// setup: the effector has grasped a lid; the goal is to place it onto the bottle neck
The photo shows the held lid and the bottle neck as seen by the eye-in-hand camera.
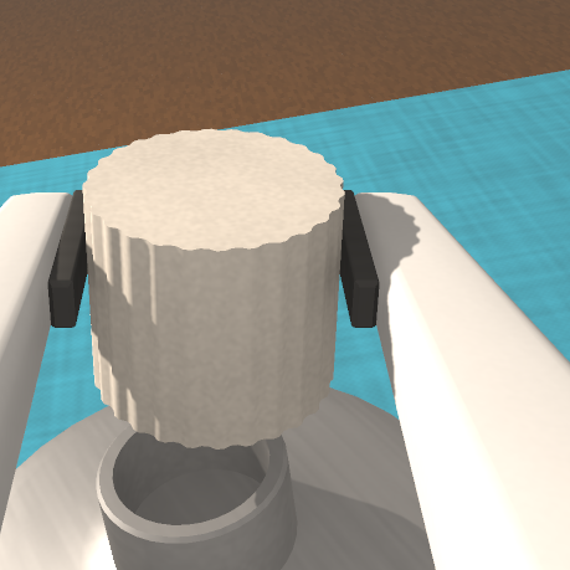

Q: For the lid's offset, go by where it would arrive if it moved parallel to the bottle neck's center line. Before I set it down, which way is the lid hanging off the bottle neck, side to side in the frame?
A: Right

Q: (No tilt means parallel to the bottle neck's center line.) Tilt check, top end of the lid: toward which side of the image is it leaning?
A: Right

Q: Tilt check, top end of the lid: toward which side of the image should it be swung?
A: Left

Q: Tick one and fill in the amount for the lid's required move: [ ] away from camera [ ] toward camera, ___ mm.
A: Toward camera, 3.8 mm

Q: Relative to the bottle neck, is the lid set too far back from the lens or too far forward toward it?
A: Too far back from the lens, 3.8 mm.

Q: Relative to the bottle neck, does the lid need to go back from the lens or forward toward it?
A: Forward toward the lens, 3.8 mm.
